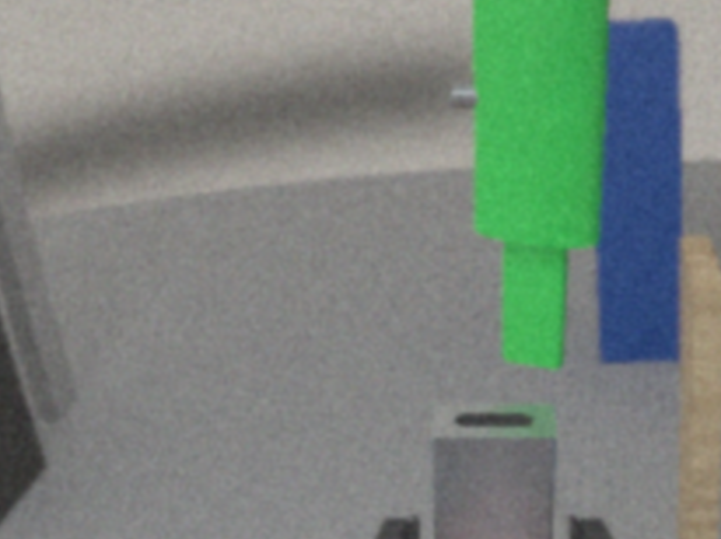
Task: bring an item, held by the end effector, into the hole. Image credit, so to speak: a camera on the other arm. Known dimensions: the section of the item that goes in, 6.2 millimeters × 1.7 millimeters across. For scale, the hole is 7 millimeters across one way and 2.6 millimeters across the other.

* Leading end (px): (533, 361)
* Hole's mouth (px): (494, 420)
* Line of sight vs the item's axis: 61 degrees
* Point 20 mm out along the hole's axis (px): (493, 199)

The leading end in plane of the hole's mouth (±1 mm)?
Yes
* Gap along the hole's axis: 0.3 mm
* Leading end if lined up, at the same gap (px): (494, 417)

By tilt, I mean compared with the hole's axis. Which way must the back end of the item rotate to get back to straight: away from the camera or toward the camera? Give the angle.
Away from the camera, 4°

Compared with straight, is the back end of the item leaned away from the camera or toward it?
Toward the camera

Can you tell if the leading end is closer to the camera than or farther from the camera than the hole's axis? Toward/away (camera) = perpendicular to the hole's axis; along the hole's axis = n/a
Farther

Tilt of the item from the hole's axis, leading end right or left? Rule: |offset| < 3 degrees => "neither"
neither

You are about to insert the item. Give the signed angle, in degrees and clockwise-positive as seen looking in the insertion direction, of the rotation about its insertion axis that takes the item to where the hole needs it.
-17°

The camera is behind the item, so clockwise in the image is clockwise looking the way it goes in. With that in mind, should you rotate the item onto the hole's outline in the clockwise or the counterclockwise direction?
Rotate it in the counterclockwise direction.
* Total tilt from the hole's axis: 4 degrees
